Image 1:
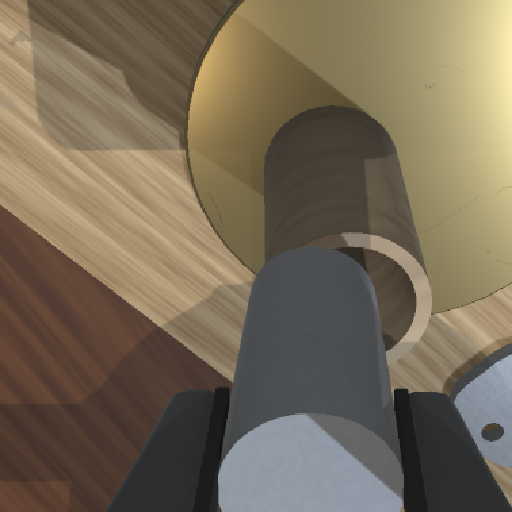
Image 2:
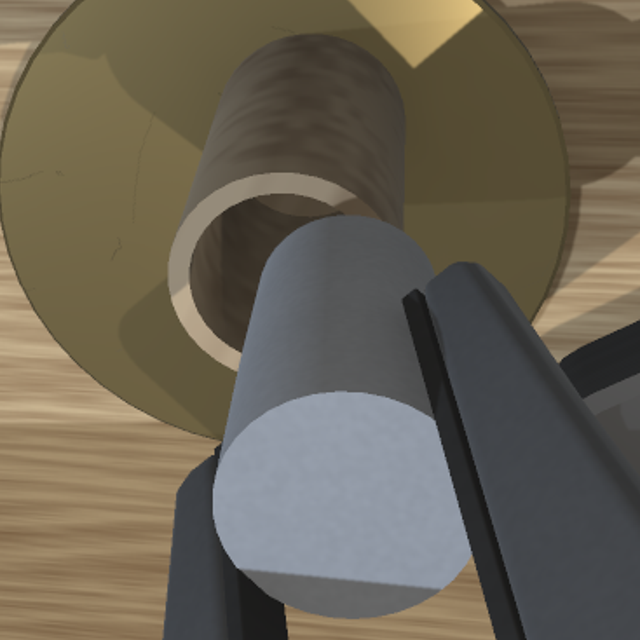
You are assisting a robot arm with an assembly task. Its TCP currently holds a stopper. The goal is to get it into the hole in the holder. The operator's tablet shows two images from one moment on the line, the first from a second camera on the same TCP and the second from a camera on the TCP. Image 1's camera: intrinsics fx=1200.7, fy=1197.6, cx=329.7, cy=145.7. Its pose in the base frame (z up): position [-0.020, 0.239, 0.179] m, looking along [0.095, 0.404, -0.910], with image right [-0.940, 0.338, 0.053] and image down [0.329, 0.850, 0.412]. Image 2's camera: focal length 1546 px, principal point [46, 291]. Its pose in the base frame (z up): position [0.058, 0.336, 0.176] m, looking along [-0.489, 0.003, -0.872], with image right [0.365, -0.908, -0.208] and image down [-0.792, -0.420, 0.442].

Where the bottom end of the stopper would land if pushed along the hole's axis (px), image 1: [311, 283]

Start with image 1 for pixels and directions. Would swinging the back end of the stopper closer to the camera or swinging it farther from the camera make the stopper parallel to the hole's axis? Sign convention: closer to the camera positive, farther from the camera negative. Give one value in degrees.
0

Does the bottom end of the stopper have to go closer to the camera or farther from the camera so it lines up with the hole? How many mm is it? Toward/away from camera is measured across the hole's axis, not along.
Farther, 3.9 mm

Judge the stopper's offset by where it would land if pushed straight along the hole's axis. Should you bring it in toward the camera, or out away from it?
Out away from it
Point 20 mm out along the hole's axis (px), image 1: [361, 402]
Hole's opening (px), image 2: [283, 280]
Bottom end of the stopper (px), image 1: [312, 301]
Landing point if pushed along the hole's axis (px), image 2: [349, 275]
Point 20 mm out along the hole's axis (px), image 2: [264, 391]
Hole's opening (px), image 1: [348, 306]

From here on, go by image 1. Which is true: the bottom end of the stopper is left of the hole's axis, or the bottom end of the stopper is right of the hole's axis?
Left
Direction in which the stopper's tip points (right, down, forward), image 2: [0.18, -0.42, 0.89]
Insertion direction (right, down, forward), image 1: [-0.05, -0.41, 0.91]
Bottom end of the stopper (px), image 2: [347, 296]
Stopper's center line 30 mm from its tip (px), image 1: [311, 463]

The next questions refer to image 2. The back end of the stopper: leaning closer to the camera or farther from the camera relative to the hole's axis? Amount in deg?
Closer, 2°

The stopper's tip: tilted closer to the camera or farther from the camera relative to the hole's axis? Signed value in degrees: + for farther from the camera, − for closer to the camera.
2

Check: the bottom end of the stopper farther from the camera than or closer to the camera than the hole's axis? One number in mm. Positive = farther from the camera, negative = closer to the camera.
-1.4

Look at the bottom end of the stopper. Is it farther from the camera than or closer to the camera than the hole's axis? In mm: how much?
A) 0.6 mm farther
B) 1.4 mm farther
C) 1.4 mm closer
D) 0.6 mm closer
C
